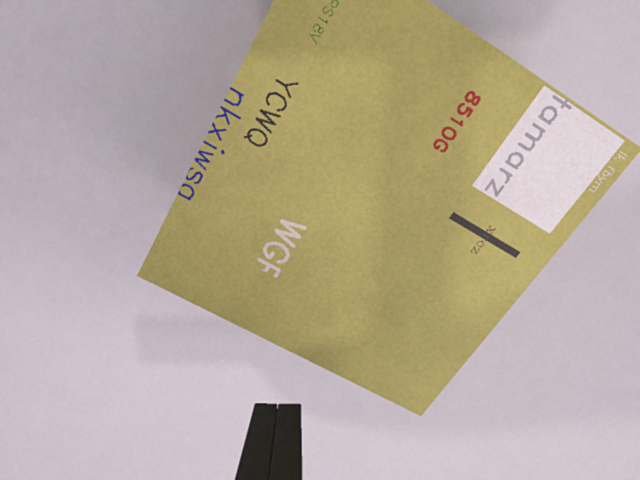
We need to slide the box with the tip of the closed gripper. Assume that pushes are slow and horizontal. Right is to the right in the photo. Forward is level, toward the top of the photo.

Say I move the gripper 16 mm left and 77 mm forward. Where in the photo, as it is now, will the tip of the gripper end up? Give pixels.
[193, 148]

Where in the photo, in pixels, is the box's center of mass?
[365, 184]

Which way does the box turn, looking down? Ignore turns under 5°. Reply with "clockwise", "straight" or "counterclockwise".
clockwise
